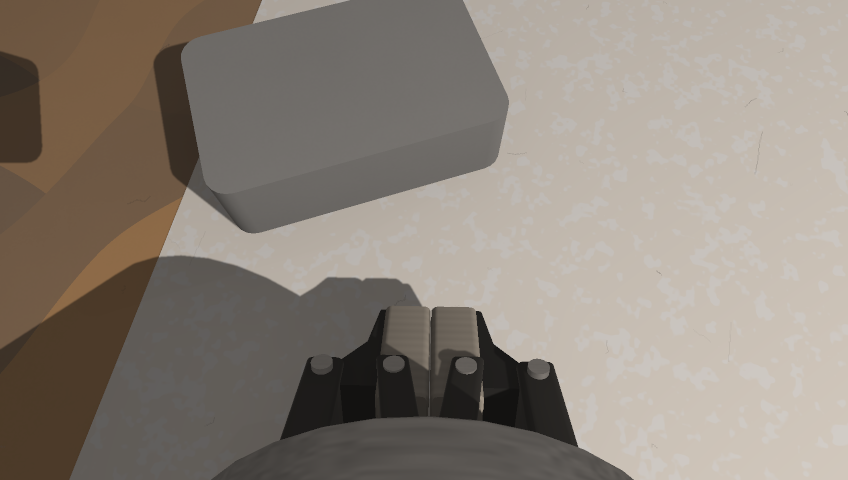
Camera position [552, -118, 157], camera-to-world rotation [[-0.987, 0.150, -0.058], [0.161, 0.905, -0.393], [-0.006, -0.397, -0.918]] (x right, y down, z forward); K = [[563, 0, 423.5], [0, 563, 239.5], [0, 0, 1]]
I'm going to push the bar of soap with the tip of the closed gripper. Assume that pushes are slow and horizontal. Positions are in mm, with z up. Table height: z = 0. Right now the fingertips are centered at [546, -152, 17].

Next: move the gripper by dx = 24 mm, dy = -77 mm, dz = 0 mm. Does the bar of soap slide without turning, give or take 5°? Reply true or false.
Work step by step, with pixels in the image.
The push goes from [430, 337] to [311, 104].
In the image, it goes mostly up.
The center of mass is at [347, 104]. Projected to the push's height, it's at [345, 95].
The push's line passes left of the center of mass.
Pushing up, left of the center of mass, turns it clockwise.
Answer: false
